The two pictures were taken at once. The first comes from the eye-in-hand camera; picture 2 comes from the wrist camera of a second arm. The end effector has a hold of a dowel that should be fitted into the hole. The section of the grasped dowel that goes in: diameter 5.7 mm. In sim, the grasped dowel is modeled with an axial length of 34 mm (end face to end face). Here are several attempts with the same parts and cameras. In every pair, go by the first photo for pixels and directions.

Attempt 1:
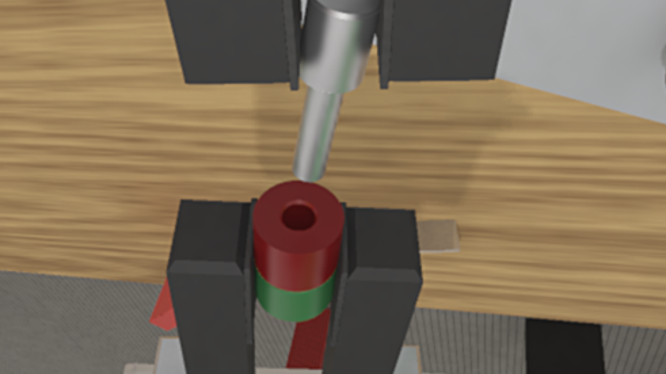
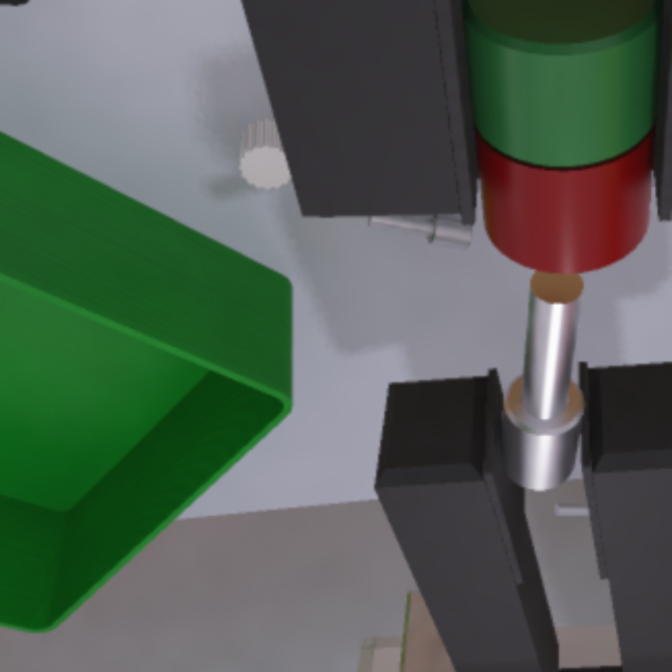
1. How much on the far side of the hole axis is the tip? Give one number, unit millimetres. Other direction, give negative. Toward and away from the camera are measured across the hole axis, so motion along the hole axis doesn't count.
1.2

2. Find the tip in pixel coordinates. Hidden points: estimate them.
(308, 168)

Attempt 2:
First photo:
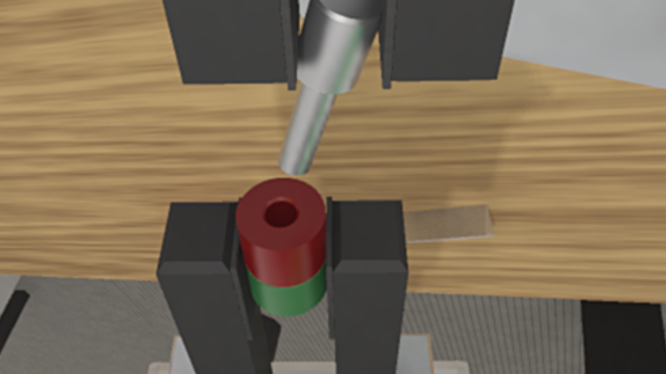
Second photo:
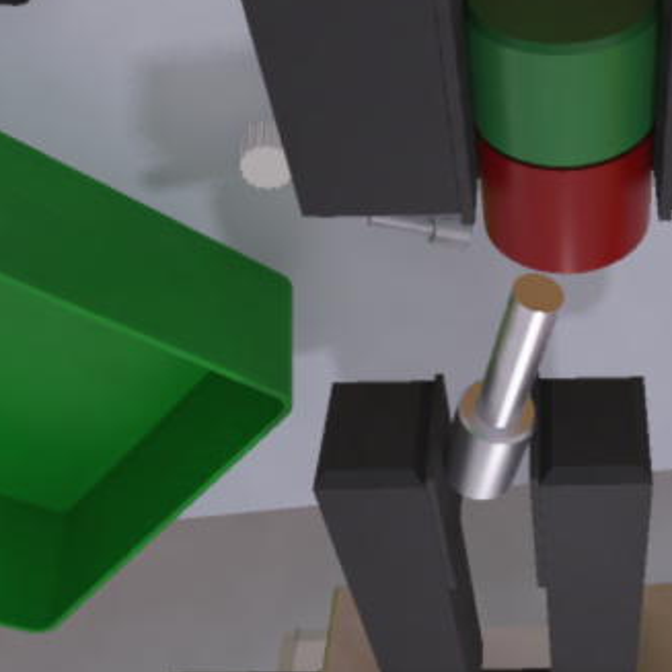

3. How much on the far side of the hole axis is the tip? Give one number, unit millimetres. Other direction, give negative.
0.7

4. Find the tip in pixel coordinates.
(294, 162)

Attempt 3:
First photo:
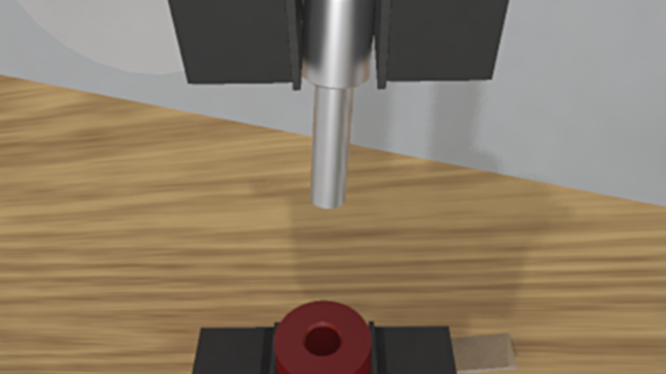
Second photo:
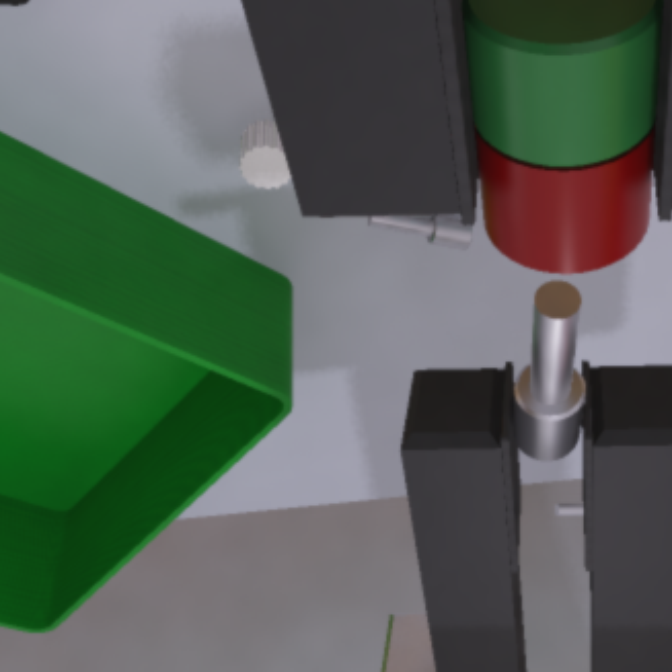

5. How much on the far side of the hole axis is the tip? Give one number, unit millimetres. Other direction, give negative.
9.3

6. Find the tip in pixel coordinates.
(327, 197)

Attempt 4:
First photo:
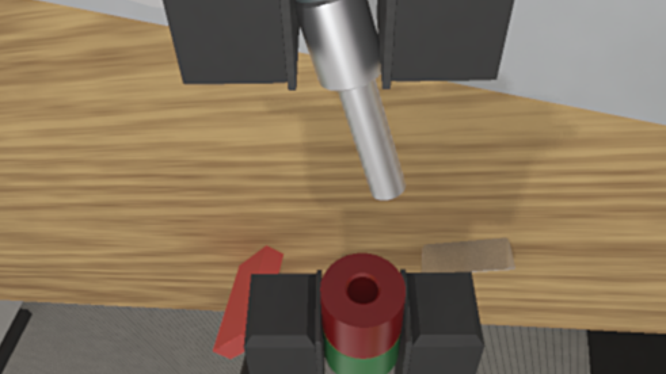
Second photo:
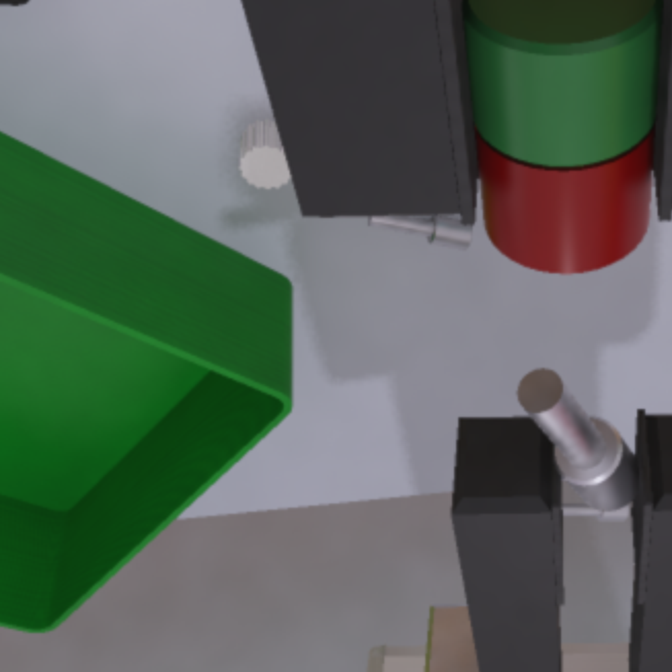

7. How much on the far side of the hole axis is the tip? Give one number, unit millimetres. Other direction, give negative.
0.9

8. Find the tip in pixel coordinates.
(388, 188)
